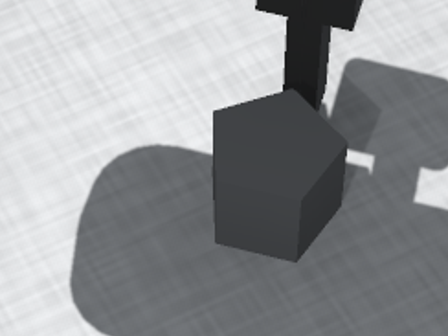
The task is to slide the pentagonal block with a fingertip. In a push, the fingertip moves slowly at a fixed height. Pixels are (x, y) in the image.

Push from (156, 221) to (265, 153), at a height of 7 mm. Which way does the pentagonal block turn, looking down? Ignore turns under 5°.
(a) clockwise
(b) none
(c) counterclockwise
a

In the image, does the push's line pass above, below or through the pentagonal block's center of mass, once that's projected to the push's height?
Above it

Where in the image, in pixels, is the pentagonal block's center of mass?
(272, 176)

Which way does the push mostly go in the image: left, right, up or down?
right
